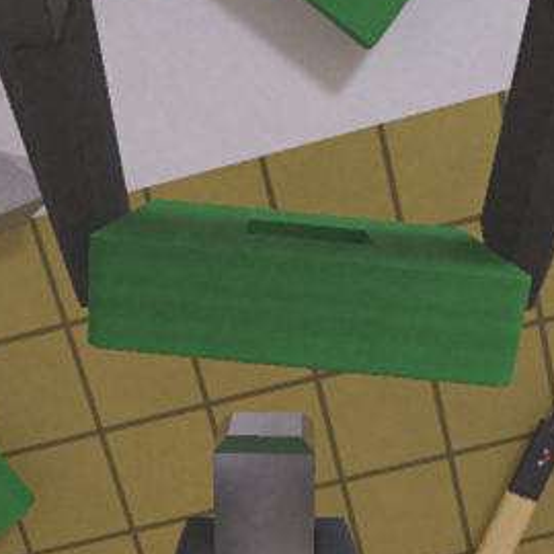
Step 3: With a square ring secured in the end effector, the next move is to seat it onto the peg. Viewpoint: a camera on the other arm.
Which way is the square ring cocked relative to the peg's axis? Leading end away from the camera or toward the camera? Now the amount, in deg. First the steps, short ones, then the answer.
If it were straight, the square ring would be seen about 77° from end-on
It's seen about 78° from end-on
Its tail end leans 78 - 77 = 1° away from the camera, so its leading end points toward the camera
=> 1° toward

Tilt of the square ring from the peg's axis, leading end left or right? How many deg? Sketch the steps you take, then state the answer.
Leading end at [299, 321]
10 mm back along its center line: [306, 249]
If it were straight, that would be at [300, 249]
The difference has a component of 6.7 px right
At about 7.41 px/mm, that's 6.7 / 7.41 = 0.9 mm
Its tail end leans asin(0.9 / 10) = 5° that way, so its leading end points left
=> 5° left

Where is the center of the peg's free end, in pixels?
[265, 423]

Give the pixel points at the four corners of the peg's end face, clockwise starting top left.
[232, 412], [301, 412], [301, 436], [227, 435]

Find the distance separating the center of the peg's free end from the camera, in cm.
13.2 cm

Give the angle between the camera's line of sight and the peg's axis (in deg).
71

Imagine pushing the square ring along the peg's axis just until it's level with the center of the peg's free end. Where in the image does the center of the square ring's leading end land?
[297, 428]
